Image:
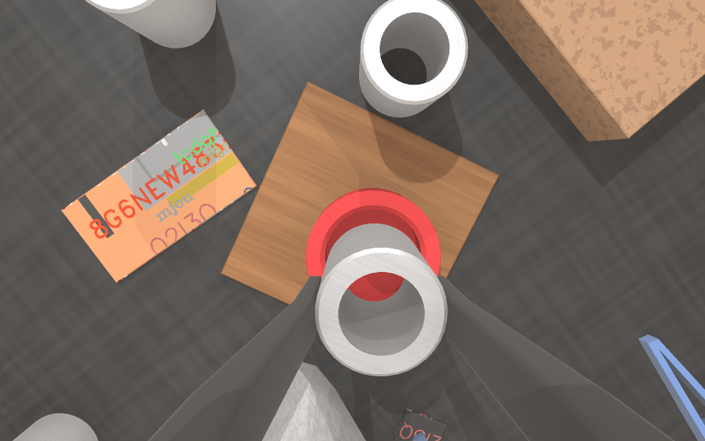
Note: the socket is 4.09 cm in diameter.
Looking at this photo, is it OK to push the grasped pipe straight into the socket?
Yes. It's lined up and straight, so slide it straight in.

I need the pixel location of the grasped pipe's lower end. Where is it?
(374, 271)

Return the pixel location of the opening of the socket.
(373, 258)

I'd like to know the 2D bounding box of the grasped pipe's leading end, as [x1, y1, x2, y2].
[326, 223, 422, 317]

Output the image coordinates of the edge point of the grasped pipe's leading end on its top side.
(374, 223)

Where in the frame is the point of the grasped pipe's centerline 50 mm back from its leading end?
(381, 312)

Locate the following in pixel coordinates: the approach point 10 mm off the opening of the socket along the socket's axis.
(374, 263)

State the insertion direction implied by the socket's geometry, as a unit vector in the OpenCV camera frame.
[0.00, -0.13, 0.99]

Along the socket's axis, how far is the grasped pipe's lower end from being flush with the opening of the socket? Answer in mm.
Can't tell exactly from nearly end-on: probably 8 to 29 mm. A look from the side would settle it.

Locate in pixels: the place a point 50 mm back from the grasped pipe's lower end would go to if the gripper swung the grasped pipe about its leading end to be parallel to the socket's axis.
(381, 312)

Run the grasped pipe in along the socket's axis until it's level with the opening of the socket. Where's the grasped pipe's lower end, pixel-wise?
(372, 260)

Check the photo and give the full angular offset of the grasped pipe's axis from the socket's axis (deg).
0 deg
